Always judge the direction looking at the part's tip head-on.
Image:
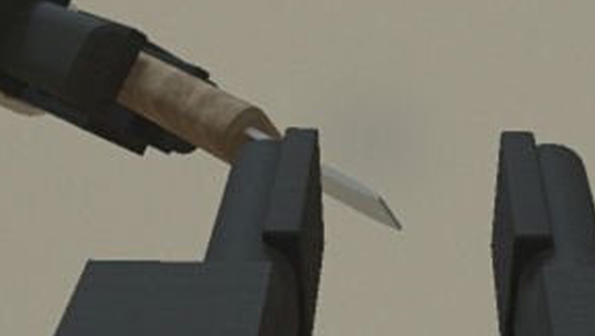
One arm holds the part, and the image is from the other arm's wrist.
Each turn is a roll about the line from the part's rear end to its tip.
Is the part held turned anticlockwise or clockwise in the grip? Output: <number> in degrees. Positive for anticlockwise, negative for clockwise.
-18
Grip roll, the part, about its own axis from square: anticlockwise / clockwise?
Clockwise
